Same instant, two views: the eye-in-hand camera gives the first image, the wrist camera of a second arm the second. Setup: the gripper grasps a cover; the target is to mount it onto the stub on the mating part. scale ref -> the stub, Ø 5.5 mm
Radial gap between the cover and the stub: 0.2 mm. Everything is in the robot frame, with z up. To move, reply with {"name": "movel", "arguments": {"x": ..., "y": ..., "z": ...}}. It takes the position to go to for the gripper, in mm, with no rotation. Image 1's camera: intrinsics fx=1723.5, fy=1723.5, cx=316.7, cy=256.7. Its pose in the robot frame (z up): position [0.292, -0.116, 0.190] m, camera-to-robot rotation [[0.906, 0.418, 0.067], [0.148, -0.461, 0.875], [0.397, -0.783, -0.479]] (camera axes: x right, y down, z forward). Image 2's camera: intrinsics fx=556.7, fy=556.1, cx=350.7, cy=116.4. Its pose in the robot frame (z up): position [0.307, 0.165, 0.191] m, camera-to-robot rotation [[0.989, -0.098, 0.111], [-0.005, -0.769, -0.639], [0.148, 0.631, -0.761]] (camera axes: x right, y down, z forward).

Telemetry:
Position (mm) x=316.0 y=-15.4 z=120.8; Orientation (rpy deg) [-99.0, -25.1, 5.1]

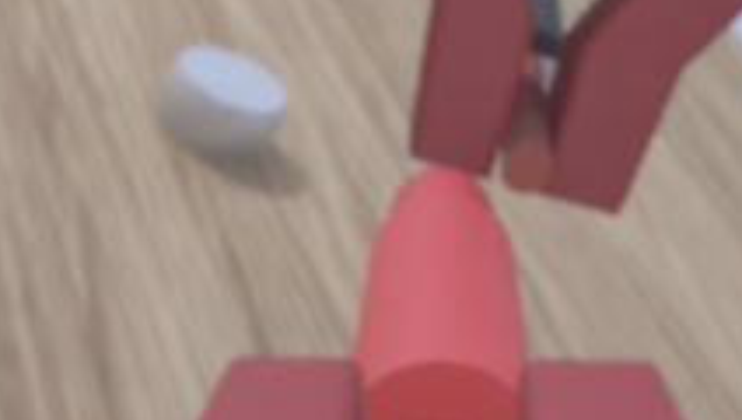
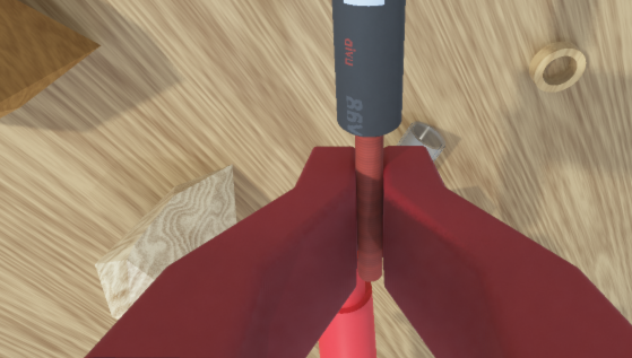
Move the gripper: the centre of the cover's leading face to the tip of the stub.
{"name": "movel", "arguments": {"x": 321.9, "y": -14.1, "z": 129.3}}
